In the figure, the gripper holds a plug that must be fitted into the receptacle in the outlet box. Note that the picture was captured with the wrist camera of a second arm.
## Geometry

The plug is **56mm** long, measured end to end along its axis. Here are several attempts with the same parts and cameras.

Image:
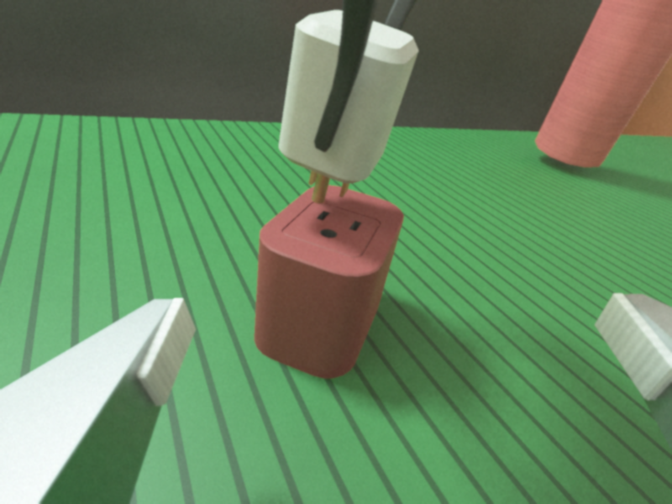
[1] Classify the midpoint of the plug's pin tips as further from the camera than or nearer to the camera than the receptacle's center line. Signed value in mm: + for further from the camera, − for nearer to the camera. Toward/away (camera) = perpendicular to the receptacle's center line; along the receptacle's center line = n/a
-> 13.8

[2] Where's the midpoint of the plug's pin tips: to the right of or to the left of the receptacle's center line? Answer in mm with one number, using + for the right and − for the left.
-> -5.9

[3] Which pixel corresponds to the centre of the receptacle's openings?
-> [334, 226]

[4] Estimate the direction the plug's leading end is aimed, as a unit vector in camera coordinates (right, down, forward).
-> [-0.25, 0.73, 0.63]

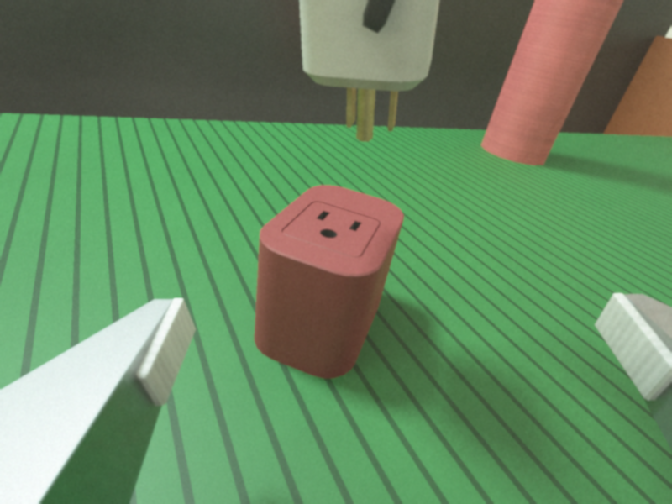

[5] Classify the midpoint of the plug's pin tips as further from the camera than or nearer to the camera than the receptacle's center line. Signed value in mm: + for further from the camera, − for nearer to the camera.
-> -1.9

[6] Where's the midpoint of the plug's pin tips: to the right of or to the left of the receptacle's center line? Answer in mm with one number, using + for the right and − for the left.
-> 5.0

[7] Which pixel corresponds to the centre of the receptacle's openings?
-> [334, 226]

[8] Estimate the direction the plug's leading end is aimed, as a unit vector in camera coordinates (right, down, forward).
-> [-0.02, 0.79, 0.62]

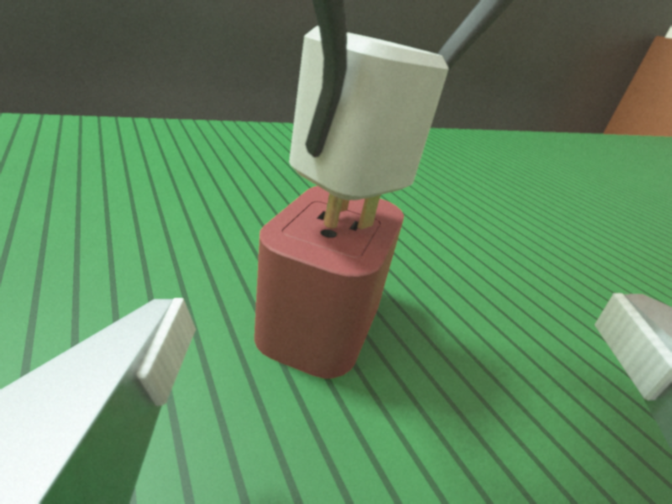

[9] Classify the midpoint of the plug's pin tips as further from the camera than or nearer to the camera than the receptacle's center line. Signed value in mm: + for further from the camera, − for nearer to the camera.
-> -0.6

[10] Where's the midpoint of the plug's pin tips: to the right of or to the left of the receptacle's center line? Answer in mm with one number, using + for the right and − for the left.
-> 2.5

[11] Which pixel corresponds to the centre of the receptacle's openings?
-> [334, 226]

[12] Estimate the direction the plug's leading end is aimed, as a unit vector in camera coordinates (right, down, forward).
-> [-0.20, 0.83, 0.51]

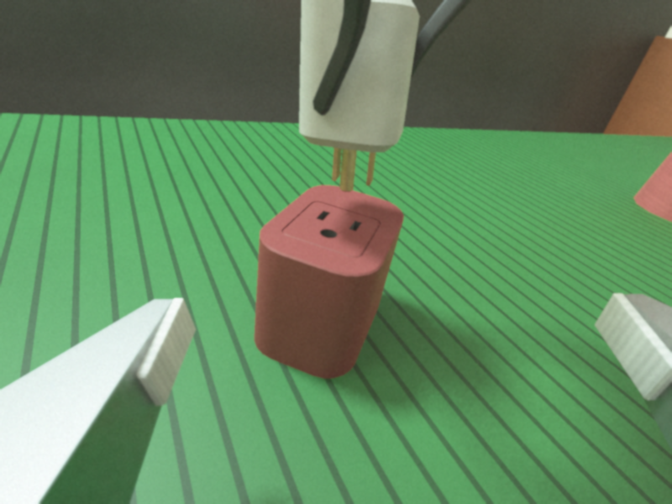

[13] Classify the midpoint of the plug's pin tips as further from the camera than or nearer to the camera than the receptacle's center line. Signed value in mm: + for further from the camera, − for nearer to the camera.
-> 9.7

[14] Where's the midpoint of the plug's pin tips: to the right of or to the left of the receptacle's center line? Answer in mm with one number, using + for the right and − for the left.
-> 2.7

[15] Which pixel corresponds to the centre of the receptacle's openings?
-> [334, 226]

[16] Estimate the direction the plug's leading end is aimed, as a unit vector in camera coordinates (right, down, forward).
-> [-0.08, 0.88, 0.47]

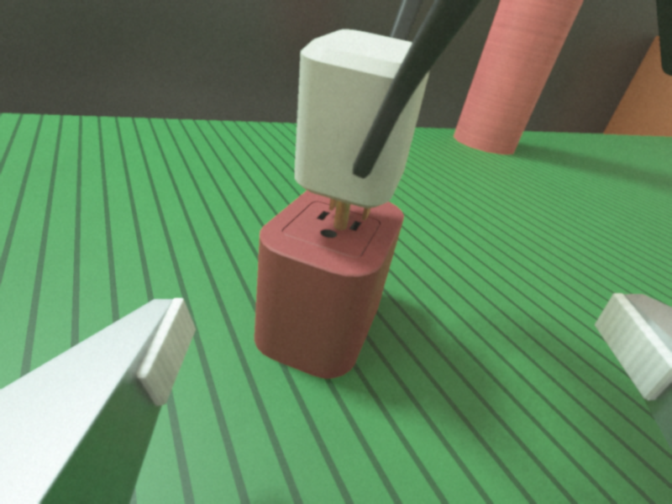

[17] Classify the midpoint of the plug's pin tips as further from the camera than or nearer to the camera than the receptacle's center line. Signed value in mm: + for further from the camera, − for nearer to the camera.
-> 3.5

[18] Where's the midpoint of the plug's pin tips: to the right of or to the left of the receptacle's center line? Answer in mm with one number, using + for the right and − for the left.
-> 3.3

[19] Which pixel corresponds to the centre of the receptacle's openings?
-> [334, 226]

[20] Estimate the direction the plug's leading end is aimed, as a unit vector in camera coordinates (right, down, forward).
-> [-0.14, 0.77, 0.63]

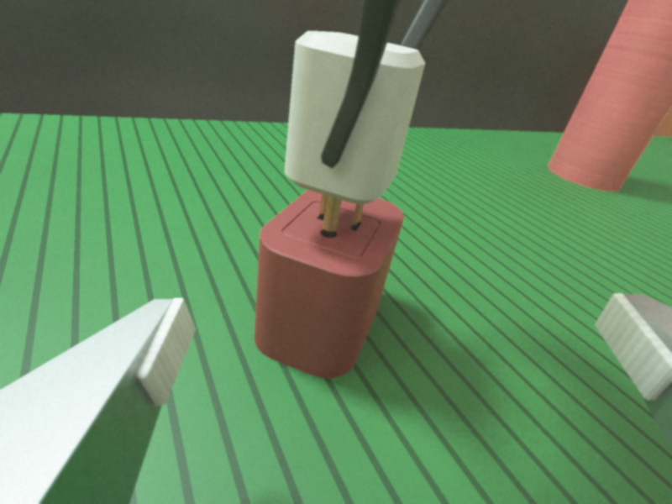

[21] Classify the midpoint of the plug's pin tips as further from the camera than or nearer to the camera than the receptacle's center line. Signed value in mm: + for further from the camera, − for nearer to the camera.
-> 0.0

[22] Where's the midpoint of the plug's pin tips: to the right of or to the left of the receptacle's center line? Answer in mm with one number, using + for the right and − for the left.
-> 0.0

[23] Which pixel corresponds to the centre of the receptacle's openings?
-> [334, 226]

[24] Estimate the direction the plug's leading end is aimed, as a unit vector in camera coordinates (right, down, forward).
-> [-0.18, 0.82, 0.54]
